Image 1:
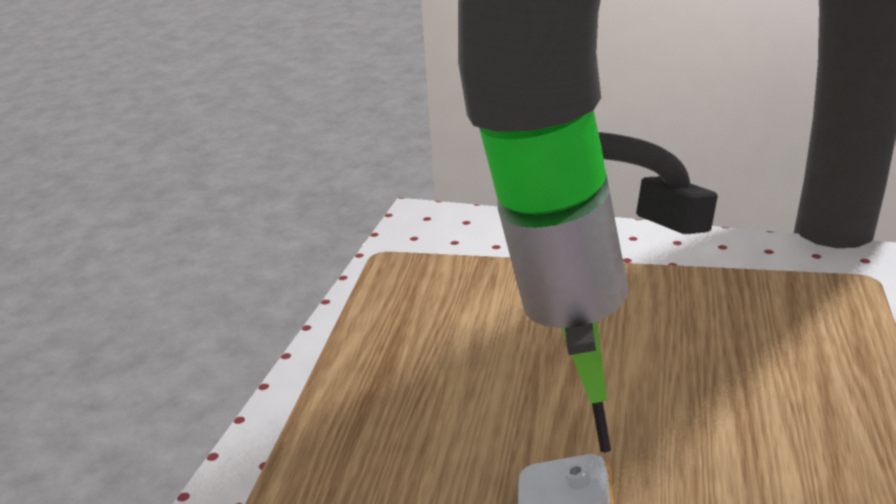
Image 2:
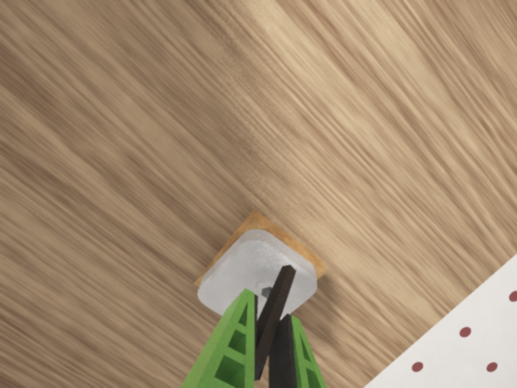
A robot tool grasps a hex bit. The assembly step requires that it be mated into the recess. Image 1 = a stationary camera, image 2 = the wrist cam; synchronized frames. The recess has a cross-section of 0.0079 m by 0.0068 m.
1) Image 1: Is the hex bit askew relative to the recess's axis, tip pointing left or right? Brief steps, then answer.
Tip at (605, 450)
20 mm back along its center line: (600, 418)
If it were straight, that would be at (597, 424)
The difference has a component of 4.7 px right
At about 1.74 px/mm, that's 4.7 / 1.74 = 2.7 mm
Its back end leans asin(2.7 / 20) = 8° that way, so its tip points left
Final answer: Left

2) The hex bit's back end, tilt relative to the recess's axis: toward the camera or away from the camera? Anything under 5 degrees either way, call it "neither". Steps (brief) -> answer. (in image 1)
If it were straight, the hex bit would be seen about 49° from end-on
It's seen about 65° from end-on
Its back end leans 65 - 49 = 16° away from the camera, so its tip points toward the camera
Final answer: Away
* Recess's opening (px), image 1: (575, 470)
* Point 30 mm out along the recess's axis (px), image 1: (562, 432)
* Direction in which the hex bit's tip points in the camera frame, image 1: [0.19, 0.96, 0.21]
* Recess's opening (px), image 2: (268, 292)
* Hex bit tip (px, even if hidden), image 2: (288, 271)
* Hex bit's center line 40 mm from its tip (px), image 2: (265, 329)
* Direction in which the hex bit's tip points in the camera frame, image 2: [0.24, -0.19, 0.95]
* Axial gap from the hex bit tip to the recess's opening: 6.4 mm
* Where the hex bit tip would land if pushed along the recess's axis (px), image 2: (288, 262)
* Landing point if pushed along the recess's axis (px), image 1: (608, 458)
